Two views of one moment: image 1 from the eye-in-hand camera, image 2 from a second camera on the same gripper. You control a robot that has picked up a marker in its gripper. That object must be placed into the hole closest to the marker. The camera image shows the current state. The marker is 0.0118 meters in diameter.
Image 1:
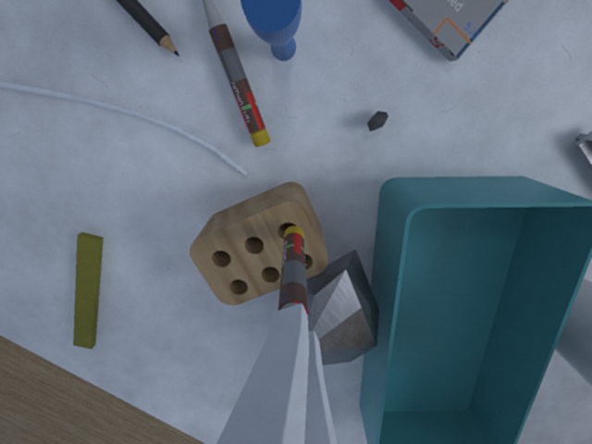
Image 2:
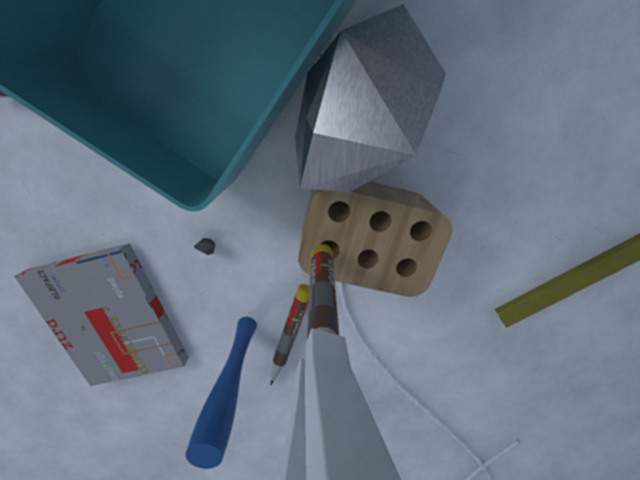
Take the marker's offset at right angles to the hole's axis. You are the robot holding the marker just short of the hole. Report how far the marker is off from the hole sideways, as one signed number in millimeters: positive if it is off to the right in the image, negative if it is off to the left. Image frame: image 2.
-3.8 mm
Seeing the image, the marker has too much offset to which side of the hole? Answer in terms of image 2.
The left
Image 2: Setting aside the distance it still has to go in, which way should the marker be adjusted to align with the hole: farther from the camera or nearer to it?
Farther
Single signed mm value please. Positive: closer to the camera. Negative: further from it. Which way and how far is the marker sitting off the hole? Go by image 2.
1.4
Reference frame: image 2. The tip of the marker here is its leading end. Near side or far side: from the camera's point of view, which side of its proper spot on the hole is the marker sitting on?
Near side
